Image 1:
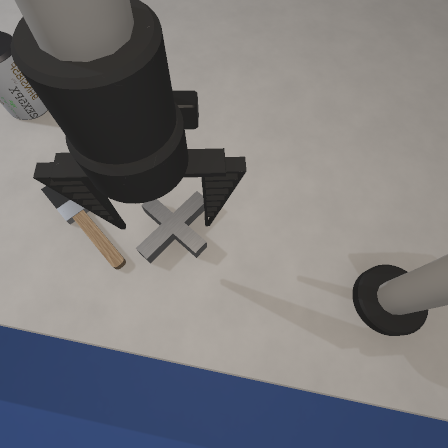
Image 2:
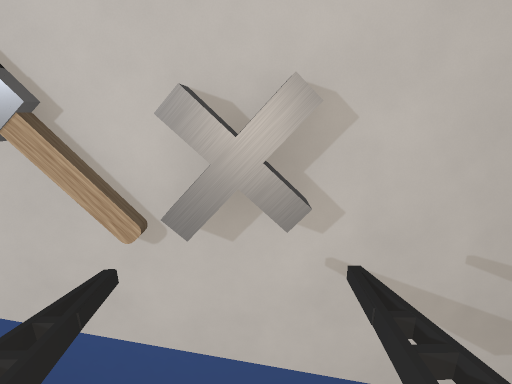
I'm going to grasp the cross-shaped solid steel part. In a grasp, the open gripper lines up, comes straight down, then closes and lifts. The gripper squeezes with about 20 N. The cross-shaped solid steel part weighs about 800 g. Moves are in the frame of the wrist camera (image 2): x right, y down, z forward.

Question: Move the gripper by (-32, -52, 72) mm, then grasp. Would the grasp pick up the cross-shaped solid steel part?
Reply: No.

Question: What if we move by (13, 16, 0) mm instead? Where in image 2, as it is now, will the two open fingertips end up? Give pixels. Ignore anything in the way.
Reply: (150, 317) and (379, 313)

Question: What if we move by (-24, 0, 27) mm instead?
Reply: (97, 259) and (280, 256)

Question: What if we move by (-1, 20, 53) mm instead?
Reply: (161, 281) and (315, 279)
